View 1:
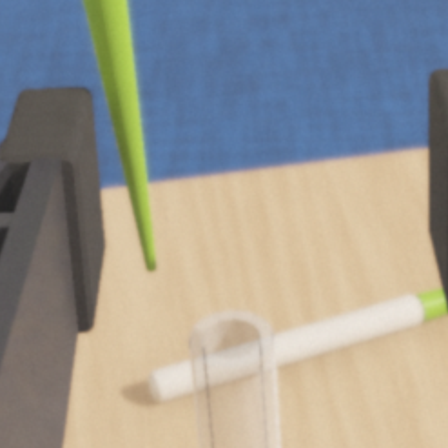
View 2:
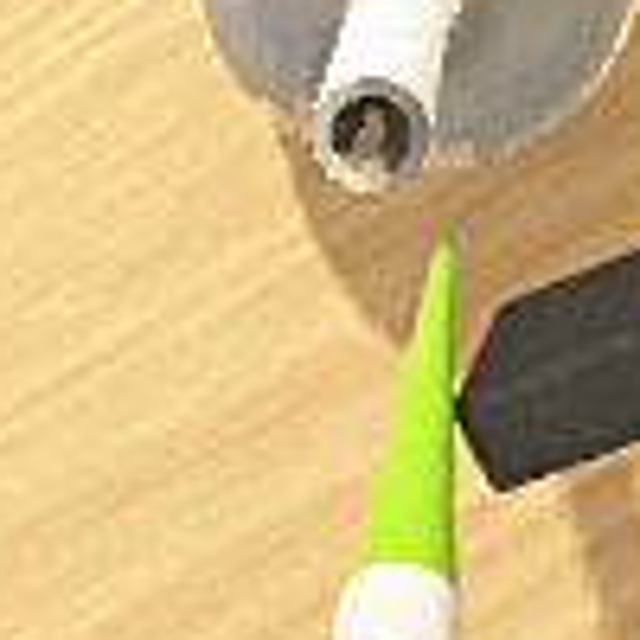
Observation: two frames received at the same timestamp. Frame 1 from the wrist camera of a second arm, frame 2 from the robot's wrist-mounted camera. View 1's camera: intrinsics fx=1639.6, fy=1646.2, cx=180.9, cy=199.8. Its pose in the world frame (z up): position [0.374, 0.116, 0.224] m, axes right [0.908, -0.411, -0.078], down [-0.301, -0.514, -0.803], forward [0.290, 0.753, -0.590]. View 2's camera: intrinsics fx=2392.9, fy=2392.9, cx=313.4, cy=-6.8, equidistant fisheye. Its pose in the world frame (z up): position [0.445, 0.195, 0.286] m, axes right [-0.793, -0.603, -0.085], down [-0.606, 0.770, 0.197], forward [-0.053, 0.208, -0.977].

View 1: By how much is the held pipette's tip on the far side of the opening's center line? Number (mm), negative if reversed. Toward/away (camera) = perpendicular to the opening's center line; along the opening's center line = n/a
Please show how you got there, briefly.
View 1: tip at (151, 268), opening at (231, 338)
View 2: tip at (444, 249), opening at (370, 134)
Let g be the gap along the axis, d the offset away from view 1's camera, and s the offset to the right in view 1
s ≈ -7.7 mm
In view 1 it looks 7.7 mm out along the axis: 0.75 g + 0.66 d + 0.02 s = 7.7
In view 2 it looks 7.2 mm across the axis (right is positive): -0.71 d - 0.7 s = 7.2
Solving: g = 12.7 mm, d = -2.5 mm
=> -2.5
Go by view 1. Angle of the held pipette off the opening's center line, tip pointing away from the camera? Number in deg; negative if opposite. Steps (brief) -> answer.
If it were straight, the held pipette would be seen about 52° from end-on
It's seen about 54° from end-on
Its back end leans 54 - 52 = 2° further from the camera, so its tip points nearer to the camera
=> -2
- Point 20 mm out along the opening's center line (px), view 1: (219, 188)
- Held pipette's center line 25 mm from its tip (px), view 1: (114, 55)
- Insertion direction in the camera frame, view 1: [0.08, 0.80, 0.59]
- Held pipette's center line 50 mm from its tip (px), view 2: (402, 586)
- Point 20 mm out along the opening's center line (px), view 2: (352, 208)
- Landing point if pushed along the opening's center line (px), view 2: (449, 200)
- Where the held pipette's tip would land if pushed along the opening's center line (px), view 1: (161, 360)
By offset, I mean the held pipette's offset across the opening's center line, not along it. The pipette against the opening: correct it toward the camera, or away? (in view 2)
toward the camera
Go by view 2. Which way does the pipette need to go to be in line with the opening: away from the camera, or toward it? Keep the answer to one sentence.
It needs to go toward the camera.
